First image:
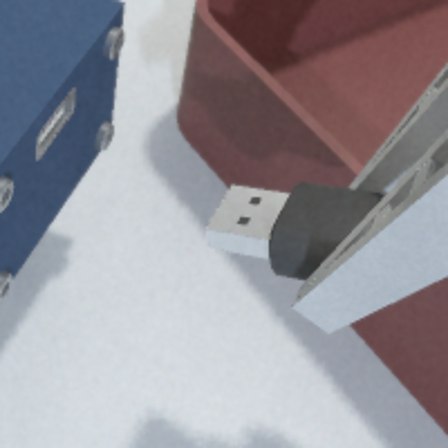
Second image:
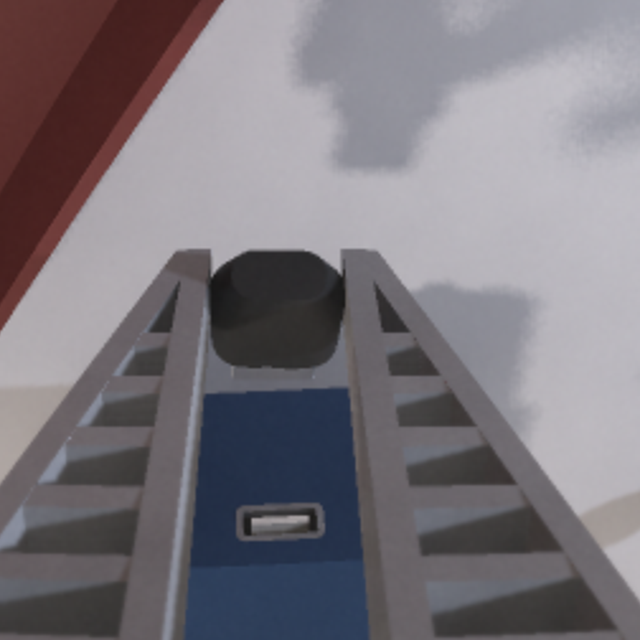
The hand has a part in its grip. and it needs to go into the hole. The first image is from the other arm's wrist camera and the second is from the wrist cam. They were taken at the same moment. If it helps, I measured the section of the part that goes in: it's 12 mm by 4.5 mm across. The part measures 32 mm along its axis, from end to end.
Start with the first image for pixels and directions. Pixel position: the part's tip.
[220, 215]
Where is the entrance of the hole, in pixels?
[55, 123]
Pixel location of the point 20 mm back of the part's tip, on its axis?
[334, 235]
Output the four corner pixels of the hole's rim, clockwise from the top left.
[72, 92], [71, 111], [38, 155], [39, 136]
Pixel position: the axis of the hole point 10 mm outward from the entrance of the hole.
[107, 144]
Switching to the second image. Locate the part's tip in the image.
[272, 366]
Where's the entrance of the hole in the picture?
[280, 521]
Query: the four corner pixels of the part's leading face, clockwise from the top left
[232, 351], [312, 352], [312, 380], [231, 379]
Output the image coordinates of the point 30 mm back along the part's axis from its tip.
[278, 280]
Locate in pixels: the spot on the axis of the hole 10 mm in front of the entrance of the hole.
[280, 487]
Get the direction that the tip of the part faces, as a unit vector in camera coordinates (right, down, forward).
[-0.03, 0.41, 0.91]
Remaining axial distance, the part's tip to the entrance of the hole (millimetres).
31.7 mm
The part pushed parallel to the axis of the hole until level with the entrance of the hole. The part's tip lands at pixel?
[272, 486]
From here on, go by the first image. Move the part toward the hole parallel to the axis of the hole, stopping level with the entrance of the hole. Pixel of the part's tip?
[56, 148]
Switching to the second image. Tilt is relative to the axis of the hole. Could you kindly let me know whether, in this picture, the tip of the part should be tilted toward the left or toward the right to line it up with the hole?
The tip should be tilted toward the right.
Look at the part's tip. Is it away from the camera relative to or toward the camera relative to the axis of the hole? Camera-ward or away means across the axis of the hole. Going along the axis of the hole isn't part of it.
Away
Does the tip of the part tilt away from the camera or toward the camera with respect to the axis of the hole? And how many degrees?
Away, 19.3°
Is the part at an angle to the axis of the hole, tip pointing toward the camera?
No
